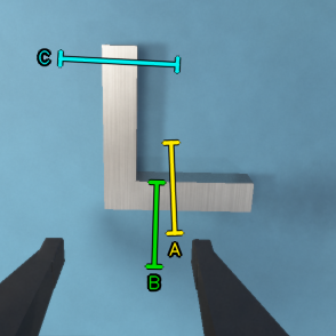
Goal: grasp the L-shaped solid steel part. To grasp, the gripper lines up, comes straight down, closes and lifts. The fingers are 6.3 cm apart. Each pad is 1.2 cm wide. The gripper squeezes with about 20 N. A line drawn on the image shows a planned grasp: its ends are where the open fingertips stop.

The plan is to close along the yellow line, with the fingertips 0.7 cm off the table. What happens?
It's held firmly, and lifts cleanly.
